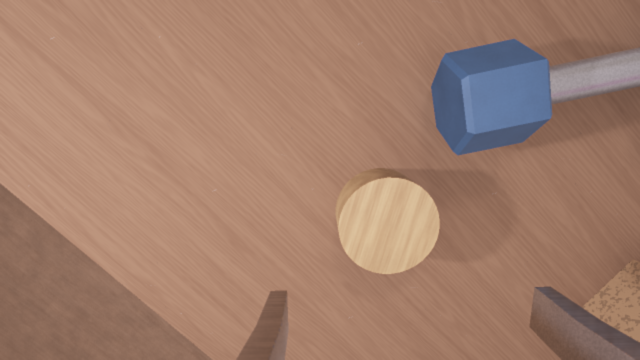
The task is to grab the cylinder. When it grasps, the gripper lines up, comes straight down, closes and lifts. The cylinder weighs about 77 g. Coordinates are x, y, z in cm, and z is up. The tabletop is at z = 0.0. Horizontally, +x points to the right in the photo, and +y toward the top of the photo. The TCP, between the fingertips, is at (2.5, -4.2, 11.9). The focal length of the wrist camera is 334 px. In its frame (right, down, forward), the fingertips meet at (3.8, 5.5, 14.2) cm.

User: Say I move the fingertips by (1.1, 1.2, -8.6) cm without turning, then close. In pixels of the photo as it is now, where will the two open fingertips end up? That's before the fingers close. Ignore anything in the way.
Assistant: (314, 220) and (469, 218)

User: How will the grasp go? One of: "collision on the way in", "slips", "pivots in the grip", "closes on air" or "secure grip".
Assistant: secure grip

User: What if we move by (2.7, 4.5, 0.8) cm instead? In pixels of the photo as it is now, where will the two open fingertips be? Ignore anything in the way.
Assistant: (355, 214) and (631, 211)

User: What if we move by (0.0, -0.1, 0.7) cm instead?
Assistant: (286, 324) and (541, 320)

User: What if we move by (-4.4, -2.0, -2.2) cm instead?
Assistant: (204, 322) and (412, 319)

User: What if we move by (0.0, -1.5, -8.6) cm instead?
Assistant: (298, 256) and (450, 254)

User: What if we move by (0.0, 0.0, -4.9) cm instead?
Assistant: (295, 260) and (477, 258)

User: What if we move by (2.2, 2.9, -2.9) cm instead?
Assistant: (336, 224) and (547, 221)

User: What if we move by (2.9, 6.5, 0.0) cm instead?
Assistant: (359, 159) and (626, 156)
